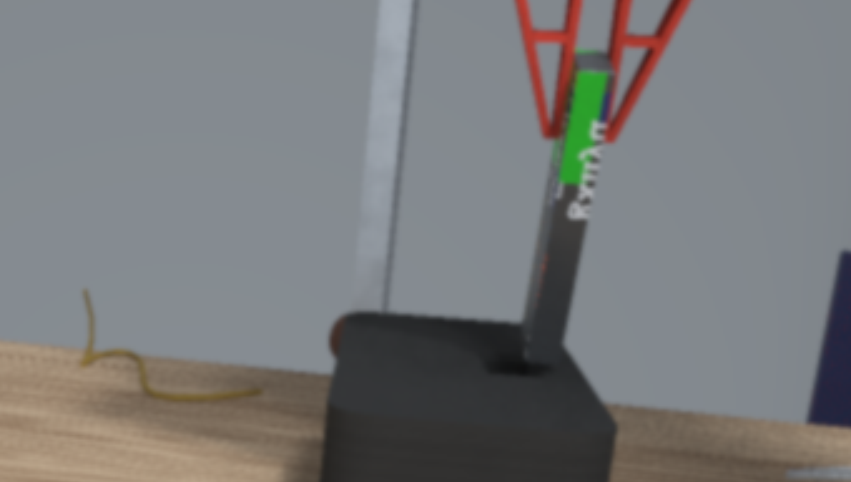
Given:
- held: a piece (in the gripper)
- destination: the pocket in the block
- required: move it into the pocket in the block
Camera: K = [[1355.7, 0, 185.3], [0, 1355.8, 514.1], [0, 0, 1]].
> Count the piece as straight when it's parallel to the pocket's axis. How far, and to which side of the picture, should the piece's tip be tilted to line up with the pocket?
2° to the right

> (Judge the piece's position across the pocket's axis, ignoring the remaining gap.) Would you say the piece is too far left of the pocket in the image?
No

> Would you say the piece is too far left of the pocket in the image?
No

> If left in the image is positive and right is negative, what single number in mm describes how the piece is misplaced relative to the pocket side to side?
-6.0 mm

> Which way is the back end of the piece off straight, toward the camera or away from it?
Toward the camera, by 13°.

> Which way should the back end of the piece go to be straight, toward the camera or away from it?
Away from the camera, by 13°.
